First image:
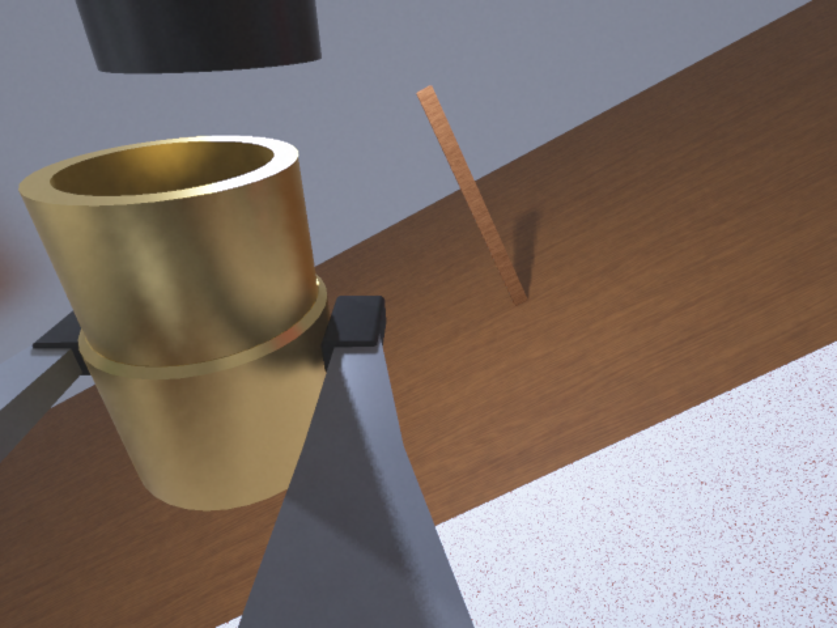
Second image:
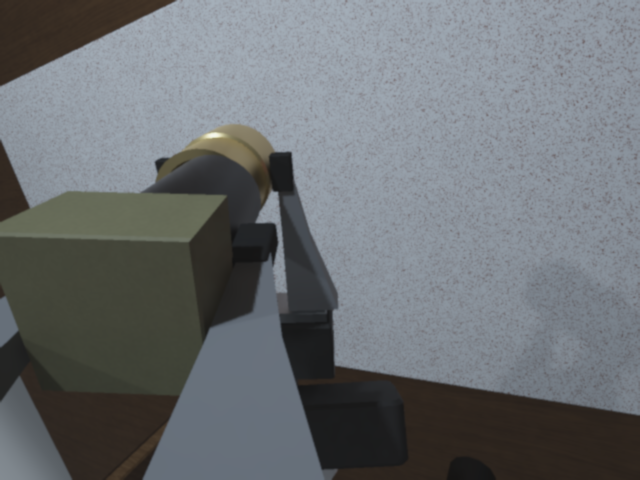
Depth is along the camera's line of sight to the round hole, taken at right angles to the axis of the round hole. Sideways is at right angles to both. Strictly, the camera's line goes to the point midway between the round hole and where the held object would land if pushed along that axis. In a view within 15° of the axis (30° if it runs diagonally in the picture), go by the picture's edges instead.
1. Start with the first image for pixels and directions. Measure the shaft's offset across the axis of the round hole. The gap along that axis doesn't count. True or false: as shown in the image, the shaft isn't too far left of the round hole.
True

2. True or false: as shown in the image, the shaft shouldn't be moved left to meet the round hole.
False
